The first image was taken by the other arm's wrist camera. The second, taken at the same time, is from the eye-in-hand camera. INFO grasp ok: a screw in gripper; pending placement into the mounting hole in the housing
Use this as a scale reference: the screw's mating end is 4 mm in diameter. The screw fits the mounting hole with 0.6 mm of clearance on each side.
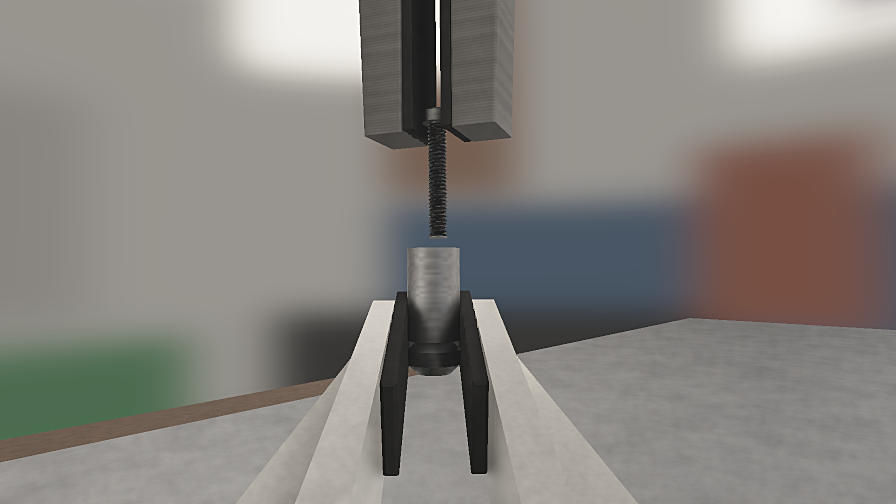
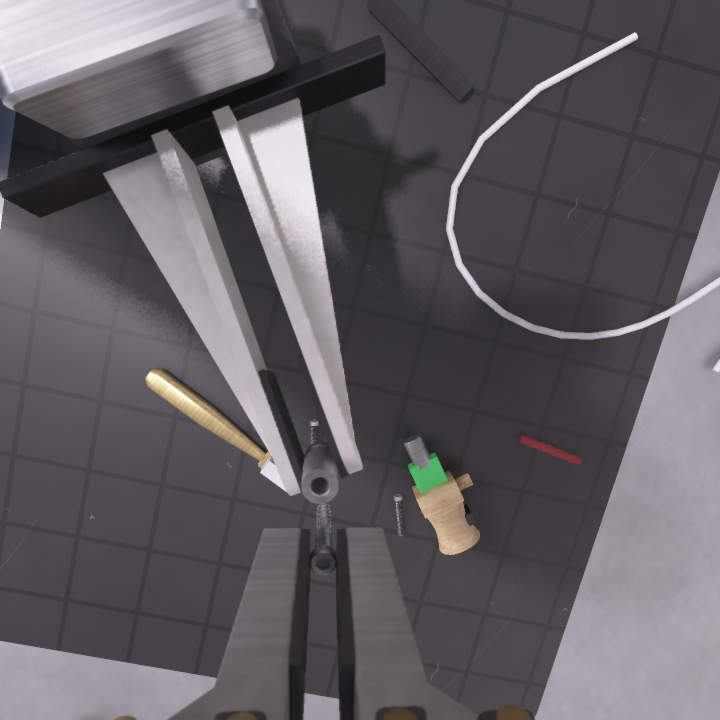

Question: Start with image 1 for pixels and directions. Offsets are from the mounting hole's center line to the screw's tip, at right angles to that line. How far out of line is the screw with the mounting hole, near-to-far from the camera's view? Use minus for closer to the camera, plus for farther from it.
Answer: +6 mm
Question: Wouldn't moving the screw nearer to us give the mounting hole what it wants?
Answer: Yes
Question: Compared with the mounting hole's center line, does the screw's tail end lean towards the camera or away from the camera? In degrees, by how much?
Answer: 0°
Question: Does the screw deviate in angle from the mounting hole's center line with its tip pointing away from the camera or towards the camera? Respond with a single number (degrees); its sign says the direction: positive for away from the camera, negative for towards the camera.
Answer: 0
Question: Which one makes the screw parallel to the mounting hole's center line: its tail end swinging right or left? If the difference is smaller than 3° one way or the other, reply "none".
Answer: none
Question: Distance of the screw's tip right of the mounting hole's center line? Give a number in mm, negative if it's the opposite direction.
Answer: 1
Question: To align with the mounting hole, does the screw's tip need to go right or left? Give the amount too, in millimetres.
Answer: 1 mm left
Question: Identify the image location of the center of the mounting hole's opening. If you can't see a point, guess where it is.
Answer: (433, 248)
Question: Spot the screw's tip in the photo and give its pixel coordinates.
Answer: (438, 238)
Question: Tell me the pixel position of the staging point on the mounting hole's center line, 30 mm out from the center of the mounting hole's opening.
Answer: (431, 96)
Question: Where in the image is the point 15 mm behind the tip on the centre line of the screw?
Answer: (437, 165)
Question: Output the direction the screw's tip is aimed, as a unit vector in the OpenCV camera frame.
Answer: [0.01, 1.00, -0.04]
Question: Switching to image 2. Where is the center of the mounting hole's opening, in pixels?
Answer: (319, 486)
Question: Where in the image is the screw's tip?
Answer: (323, 509)
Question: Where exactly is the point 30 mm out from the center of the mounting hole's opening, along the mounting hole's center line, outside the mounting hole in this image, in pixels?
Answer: (318, 543)
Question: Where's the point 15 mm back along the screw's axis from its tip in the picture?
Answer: (323, 537)
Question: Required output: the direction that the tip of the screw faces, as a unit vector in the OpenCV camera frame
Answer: [-0.06, -0.20, 0.98]
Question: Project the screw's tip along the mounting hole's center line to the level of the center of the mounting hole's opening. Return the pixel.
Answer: (323, 505)
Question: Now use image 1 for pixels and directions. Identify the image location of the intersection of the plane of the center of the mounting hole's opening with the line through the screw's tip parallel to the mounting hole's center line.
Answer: (438, 249)
